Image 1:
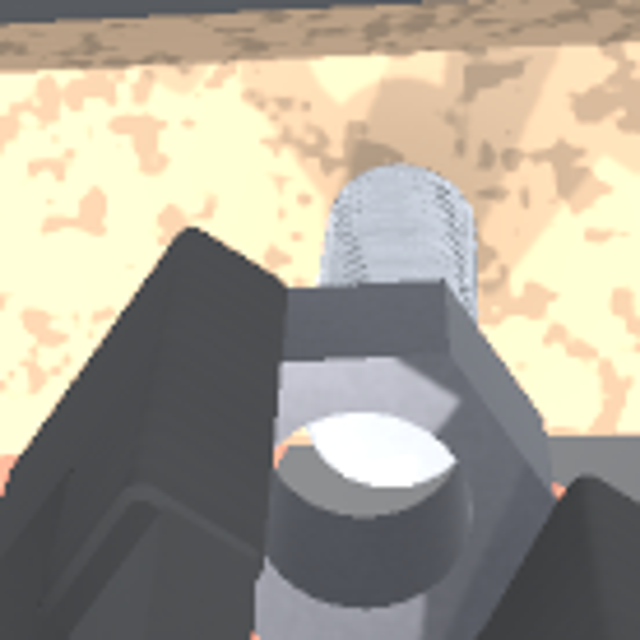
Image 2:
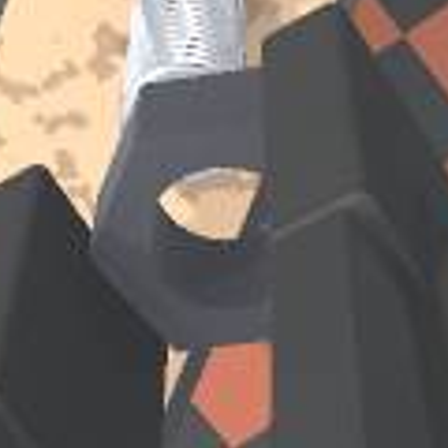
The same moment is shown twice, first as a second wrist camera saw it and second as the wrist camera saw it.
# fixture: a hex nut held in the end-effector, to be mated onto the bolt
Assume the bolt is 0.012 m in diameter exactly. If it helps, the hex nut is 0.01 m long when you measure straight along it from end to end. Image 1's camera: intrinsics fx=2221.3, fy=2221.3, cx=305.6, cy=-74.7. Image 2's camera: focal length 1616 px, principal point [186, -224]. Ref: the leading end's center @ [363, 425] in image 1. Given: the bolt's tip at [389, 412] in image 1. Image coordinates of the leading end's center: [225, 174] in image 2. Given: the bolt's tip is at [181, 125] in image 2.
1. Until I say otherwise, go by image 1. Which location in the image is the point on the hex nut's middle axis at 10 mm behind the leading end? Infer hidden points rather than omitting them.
[362, 510]

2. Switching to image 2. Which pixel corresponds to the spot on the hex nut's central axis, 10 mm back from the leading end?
[225, 238]

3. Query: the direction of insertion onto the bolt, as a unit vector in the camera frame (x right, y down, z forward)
[0.02, -0.23, 0.97]

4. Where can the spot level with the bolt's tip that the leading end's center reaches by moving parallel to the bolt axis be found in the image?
[225, 129]

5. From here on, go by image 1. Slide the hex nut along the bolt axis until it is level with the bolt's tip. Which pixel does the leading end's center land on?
[368, 360]

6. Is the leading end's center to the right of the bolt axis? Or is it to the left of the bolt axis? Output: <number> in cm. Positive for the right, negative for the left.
-0.16

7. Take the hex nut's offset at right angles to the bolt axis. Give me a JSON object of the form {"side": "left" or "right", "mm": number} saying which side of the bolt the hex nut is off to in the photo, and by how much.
{"side": "left", "mm": 1.6}

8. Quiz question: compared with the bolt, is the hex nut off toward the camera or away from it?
Toward it

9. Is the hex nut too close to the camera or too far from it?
Too close
